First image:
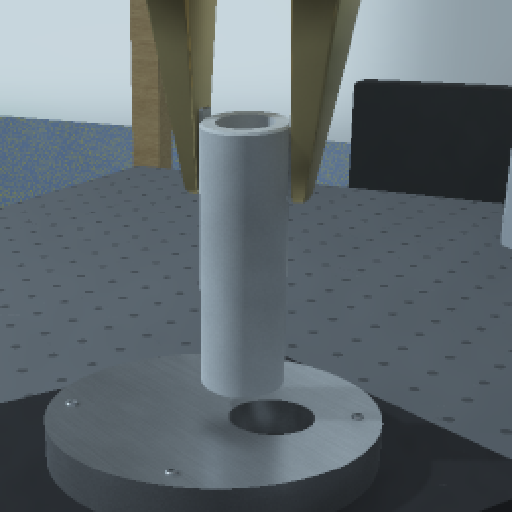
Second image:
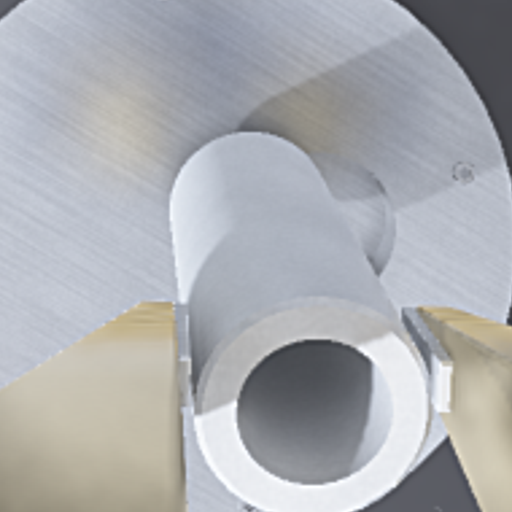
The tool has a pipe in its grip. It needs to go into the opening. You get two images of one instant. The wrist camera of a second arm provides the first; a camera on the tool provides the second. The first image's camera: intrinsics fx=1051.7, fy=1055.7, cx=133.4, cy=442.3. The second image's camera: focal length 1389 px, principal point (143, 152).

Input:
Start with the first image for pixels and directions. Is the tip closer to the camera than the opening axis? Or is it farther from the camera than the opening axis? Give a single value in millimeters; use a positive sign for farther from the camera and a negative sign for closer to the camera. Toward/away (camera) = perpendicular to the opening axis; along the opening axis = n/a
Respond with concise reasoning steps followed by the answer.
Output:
The first image: tip at (242, 378), opening at (271, 416)
The second image: tip at (248, 208), opening at (317, 230)
Let g be the gap along the axis, d the offset away from the first image's camera, and s the offset to the right in the first image
s ≈ -10.1 mm
In the first image it looks 12.2 mm out along the axis: 0.92 g + 0.4 d + 0.01 s = 12.2
In the second image it looks -8.9 mm out along the axis: 0.22 g - 0.96 d + 0.16 s = -8.9
Solving: g = 9.2 mm, d = 9.7 mm
So: 9.7

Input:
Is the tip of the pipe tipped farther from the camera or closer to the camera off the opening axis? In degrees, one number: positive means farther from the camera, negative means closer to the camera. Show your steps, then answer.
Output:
If it were straight, the pipe would be seen about 68° from end-on
It's seen about 62° from end-on
Its tail end leans 68 - 62 = 6° closer to the camera, so its tip points farther from the camera
So: 6
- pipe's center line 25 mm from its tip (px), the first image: (243, 309)
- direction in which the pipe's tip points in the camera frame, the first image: [0.04, 0.86, 0.51]
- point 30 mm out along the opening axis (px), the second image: (338, 266)
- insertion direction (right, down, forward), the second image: [0.01, -0.14, 0.99]
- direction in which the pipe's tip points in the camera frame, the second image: [-0.01, -0.23, 0.97]
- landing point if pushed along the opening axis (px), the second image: (245, 199)
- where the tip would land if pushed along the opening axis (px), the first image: (241, 404)

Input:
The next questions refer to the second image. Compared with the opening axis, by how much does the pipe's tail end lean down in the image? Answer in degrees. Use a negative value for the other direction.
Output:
6
